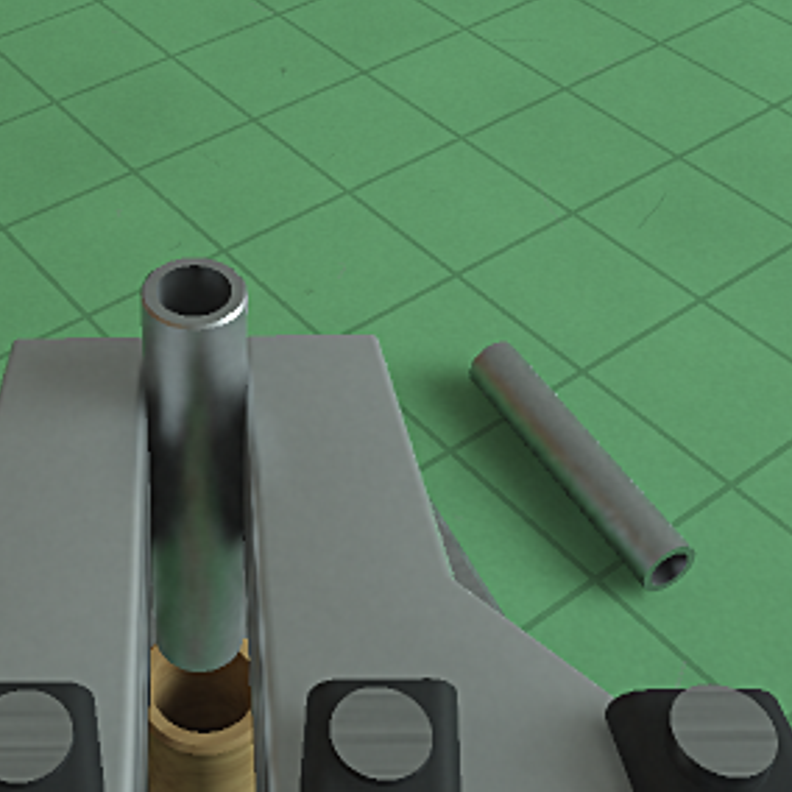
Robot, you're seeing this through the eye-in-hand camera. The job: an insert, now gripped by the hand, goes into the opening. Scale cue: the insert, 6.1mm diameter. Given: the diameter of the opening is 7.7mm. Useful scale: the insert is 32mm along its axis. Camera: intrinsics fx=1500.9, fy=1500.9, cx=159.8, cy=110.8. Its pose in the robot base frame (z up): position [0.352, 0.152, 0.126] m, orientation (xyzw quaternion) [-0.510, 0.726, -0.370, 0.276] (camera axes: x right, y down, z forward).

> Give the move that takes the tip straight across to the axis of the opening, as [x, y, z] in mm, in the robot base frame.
[0.4, -0.4, 0.0]
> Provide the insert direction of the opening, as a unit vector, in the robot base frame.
[0.00, 0.00, -1.00]
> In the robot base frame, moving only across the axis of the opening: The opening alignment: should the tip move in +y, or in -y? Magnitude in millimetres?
-y, 0.4 mm
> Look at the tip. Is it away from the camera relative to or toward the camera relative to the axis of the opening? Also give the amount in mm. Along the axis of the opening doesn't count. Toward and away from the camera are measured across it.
Toward, 0.5 mm
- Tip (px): (199, 632)
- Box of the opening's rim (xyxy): [150, 639, 256, 733]
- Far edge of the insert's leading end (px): (198, 595)
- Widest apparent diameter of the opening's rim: 106 px
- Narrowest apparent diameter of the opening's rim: 94 px
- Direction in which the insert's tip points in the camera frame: [0.02, 0.82, 0.57]
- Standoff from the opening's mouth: 6.8 mm
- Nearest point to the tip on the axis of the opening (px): (203, 626)
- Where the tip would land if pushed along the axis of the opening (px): (199, 691)
